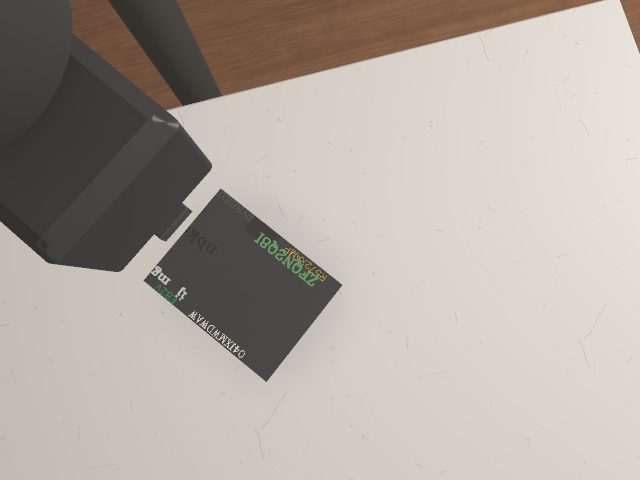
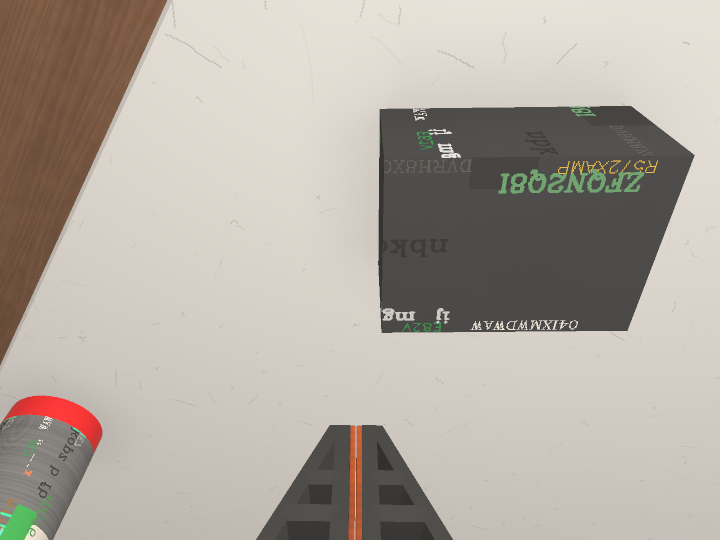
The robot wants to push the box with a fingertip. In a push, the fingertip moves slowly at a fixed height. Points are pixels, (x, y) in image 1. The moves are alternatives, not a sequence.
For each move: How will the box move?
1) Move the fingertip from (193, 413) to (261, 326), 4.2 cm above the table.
It slides, and turns counterclockwise by about 15° (seen from above).
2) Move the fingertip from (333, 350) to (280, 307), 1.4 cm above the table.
It slides along with almost no turn.
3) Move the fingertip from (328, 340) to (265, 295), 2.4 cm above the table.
It slides along with almost no turn.
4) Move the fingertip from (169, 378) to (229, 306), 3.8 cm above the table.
It slides along with almost no turn.
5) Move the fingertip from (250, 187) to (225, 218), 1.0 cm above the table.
It slides, and turns counterclockwise by about 15° (seen from above).
